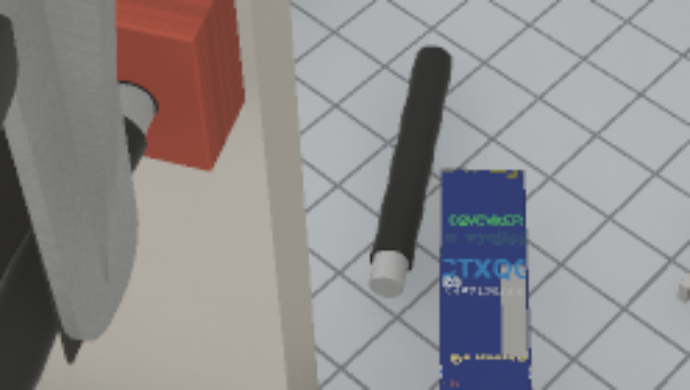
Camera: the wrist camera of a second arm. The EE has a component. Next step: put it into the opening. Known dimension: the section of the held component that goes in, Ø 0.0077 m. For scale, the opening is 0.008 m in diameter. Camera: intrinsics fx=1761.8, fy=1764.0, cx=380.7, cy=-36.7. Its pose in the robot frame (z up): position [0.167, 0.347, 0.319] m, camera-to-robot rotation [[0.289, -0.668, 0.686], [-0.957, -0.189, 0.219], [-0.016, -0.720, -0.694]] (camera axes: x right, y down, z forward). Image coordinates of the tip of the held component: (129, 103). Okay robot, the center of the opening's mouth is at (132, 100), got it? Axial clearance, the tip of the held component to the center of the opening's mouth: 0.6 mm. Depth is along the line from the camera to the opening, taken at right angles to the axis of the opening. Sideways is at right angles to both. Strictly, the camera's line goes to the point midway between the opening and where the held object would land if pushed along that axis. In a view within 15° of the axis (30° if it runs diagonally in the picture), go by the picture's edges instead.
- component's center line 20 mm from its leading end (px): (81, 203)
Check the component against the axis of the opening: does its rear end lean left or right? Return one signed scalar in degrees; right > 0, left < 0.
+2
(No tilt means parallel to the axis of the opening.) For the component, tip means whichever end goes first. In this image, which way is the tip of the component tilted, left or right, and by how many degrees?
Left, 2 degrees
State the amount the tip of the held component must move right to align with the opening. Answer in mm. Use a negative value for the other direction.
0
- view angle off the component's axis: 47 deg
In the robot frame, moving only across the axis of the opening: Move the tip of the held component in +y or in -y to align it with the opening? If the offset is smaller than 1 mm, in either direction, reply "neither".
neither
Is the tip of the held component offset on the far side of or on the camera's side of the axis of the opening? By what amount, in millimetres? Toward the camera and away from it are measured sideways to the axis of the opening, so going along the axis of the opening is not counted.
0 mm
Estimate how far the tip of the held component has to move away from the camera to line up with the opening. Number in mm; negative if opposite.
0
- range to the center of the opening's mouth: 25.5 cm
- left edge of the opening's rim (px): (107, 87)
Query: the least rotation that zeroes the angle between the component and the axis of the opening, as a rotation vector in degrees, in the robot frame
[0, -6, -4]
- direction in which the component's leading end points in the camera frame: [0.21, -0.60, 0.77]
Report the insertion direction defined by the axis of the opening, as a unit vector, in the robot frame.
[1.00, 0.00, 0.00]
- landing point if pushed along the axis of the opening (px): (131, 100)
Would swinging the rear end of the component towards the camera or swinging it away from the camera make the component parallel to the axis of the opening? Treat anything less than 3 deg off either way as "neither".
away
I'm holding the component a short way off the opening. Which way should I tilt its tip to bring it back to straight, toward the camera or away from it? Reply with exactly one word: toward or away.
toward
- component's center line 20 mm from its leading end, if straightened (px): (72, 211)
